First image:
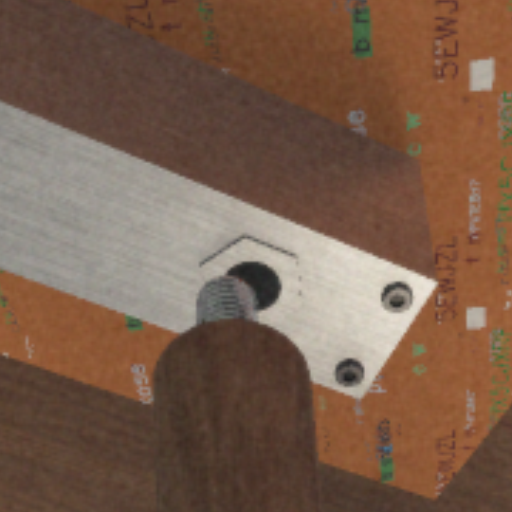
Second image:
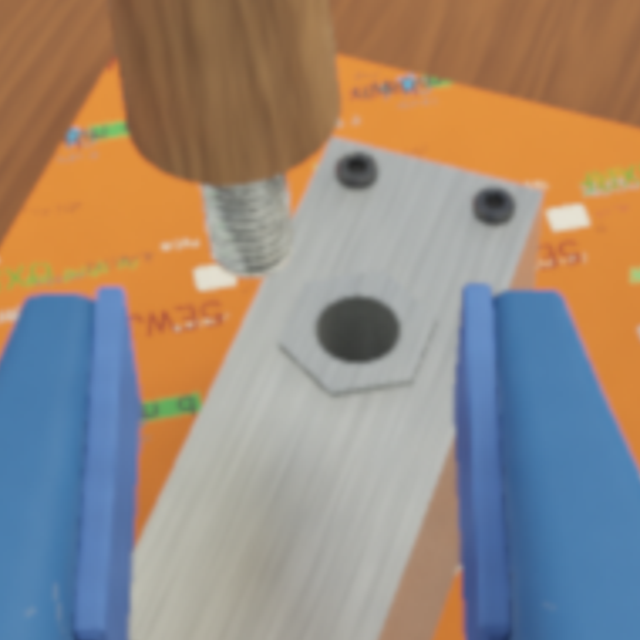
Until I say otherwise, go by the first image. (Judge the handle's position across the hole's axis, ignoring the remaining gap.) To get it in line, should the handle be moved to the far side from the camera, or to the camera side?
To the far side from the camera, 12.6 mm.

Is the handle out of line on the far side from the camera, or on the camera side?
On the camera side, 12.6 mm.

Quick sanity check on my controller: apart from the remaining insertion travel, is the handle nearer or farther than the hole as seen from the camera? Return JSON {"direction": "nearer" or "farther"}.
{"direction": "nearer"}

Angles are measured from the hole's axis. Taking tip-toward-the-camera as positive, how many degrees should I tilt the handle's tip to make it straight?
3 degrees

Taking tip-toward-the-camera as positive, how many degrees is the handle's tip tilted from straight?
-3 degrees

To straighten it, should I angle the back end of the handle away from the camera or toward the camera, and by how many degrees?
Away from the camera, 3 degrees

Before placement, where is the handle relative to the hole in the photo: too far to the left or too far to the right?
It's too far to the left.

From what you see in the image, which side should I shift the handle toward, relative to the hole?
The right

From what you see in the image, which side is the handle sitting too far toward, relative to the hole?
The left

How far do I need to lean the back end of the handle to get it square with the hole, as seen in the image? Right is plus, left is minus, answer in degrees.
-3°
